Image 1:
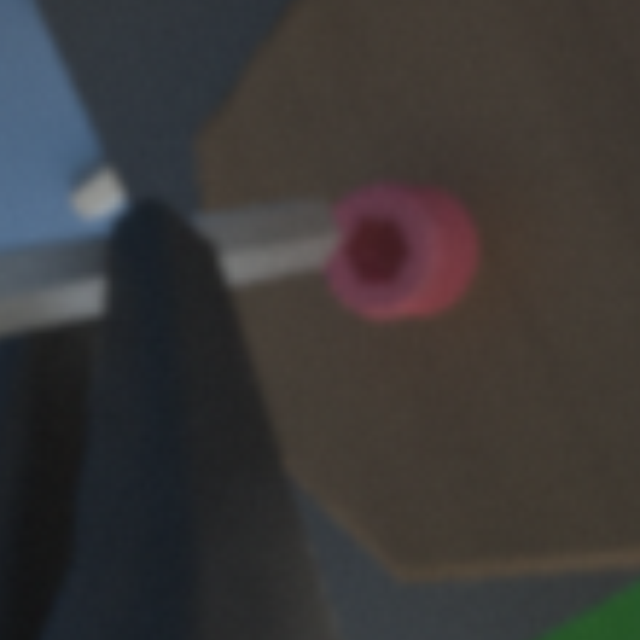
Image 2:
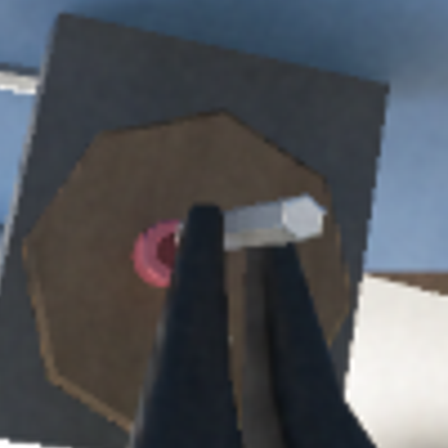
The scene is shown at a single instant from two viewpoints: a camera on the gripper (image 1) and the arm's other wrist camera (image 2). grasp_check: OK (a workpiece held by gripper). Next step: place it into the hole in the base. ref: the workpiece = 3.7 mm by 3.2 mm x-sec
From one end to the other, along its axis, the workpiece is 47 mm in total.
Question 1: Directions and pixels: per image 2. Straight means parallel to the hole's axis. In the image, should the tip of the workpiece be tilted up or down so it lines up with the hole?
down
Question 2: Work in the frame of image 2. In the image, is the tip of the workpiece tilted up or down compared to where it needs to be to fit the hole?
up
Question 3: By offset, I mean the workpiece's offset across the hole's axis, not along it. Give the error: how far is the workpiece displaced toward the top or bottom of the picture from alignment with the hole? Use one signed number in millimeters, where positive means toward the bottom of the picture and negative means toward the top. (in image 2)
-1.0 mm
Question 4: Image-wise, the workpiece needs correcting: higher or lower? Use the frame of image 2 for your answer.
Lower
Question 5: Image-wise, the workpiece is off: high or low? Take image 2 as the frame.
High
